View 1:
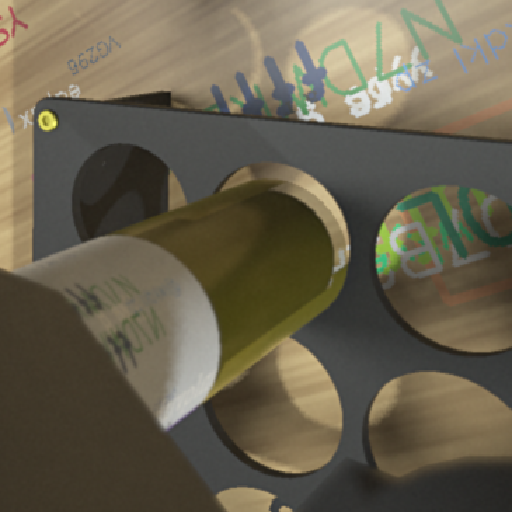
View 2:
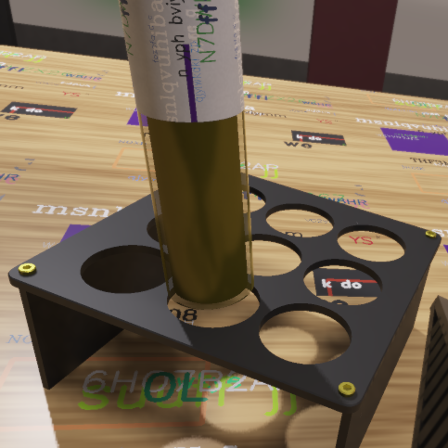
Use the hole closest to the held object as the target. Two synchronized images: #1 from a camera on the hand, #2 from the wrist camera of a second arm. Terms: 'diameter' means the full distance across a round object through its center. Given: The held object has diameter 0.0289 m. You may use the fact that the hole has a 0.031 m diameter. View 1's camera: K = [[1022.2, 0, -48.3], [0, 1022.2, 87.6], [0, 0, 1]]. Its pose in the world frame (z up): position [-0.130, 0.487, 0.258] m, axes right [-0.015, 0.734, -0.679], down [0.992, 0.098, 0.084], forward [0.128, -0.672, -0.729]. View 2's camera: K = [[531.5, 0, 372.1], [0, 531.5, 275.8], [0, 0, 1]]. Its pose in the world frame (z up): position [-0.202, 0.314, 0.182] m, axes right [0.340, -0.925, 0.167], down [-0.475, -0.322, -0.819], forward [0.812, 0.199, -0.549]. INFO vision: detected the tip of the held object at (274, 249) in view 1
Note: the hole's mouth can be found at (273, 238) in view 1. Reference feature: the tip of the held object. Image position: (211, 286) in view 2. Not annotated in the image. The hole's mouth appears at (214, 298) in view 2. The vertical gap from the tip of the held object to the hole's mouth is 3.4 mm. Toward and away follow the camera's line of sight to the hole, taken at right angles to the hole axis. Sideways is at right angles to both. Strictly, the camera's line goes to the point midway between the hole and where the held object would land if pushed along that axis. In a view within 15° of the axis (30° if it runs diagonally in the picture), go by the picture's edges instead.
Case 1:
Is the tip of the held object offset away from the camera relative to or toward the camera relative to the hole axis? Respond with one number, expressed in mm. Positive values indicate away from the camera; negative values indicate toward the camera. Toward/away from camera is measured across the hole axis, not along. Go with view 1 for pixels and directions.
-1.0
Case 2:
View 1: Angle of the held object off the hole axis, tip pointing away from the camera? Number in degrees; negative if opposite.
5
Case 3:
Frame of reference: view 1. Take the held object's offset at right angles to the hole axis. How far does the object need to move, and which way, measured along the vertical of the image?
2.2 mm toward the top
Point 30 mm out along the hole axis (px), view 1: (198, 269)
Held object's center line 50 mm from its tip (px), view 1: (162, 311)
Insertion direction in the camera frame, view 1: [0.68, -0.08, 0.73]
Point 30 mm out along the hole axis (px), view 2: (215, 222)
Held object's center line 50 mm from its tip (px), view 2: (196, 146)
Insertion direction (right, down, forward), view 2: [-0.17, 0.82, 0.55]
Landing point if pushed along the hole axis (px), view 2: (211, 294)
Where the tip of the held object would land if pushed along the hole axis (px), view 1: (282, 246)
